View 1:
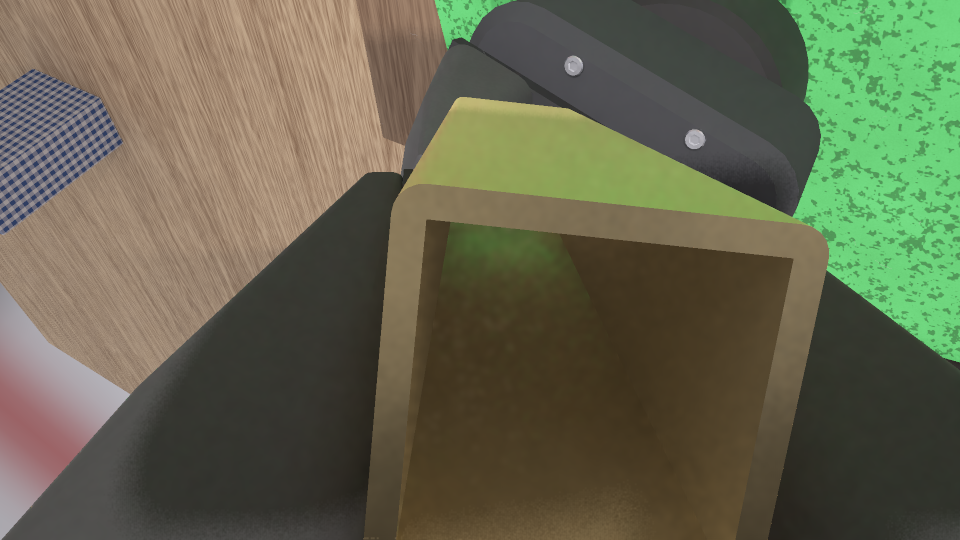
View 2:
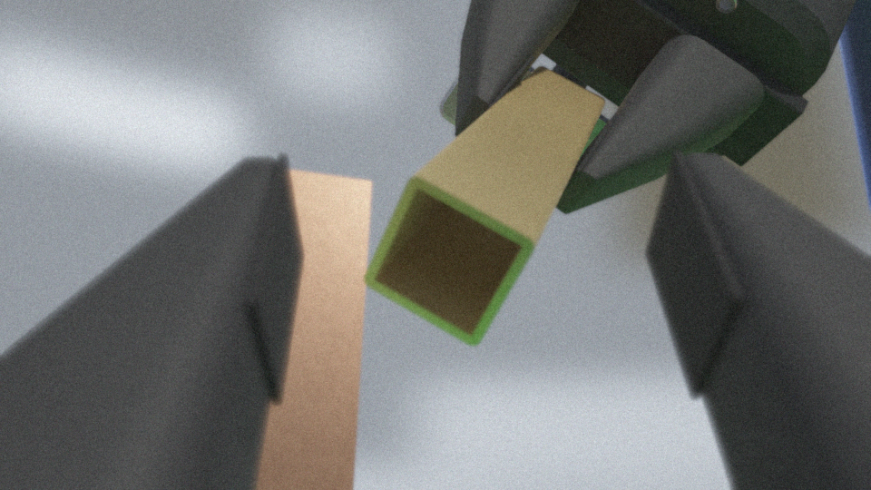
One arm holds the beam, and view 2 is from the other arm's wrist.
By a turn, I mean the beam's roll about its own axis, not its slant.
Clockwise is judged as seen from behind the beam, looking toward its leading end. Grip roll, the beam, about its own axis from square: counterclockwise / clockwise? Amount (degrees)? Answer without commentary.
7 degrees clockwise
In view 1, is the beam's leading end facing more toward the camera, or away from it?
Away
